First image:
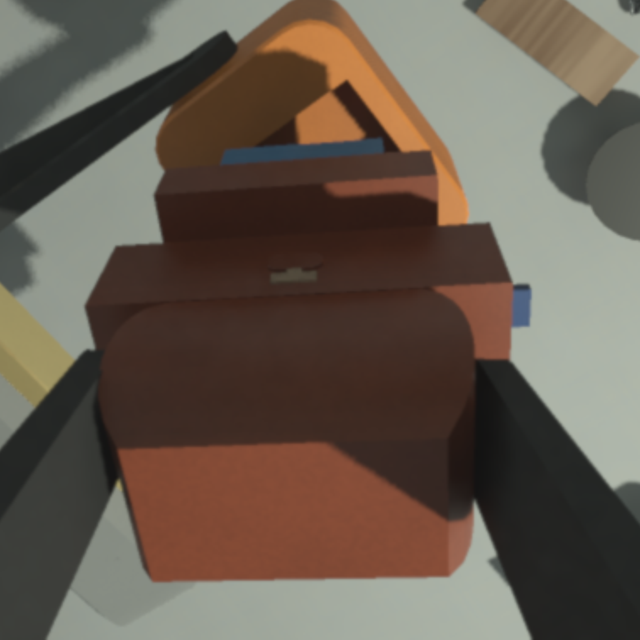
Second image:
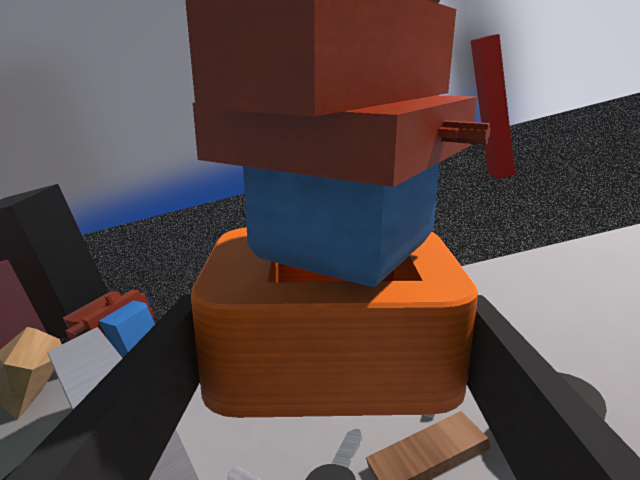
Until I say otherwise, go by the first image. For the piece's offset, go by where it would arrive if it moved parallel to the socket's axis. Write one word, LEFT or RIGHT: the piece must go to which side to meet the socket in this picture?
RIGHT
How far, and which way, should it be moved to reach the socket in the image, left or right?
3.7 mm right
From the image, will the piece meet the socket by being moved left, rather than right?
No
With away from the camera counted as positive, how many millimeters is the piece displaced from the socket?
3.6 mm
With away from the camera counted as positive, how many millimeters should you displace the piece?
-3.6 mm
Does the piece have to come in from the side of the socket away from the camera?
Yes
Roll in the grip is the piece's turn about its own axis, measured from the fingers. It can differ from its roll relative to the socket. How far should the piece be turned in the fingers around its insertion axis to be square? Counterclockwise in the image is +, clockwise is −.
-6.4°
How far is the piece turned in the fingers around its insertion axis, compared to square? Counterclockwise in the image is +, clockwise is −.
6.4°
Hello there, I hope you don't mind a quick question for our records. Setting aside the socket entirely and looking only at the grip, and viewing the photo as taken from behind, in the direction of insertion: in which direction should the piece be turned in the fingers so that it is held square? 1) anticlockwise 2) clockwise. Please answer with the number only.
2
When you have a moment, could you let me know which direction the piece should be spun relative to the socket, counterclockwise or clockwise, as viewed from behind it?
Counterclockwise
